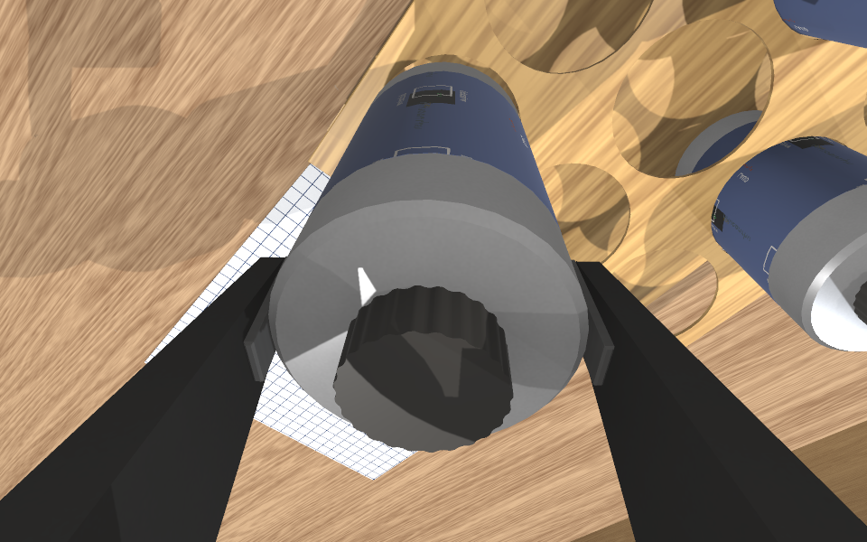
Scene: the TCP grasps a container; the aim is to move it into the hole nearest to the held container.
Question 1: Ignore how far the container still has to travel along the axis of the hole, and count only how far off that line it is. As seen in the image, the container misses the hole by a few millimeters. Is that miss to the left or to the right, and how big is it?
To the left, 2.0 mm

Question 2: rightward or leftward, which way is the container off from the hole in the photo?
leftward

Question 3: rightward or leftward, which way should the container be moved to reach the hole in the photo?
rightward

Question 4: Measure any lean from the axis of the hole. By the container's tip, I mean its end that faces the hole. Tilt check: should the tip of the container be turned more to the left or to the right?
left

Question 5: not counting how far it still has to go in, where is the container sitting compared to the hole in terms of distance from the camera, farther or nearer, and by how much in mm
nearer, 1.9 mm

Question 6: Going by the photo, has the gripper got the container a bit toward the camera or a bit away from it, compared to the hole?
A bit toward the camera, 1.9 mm.
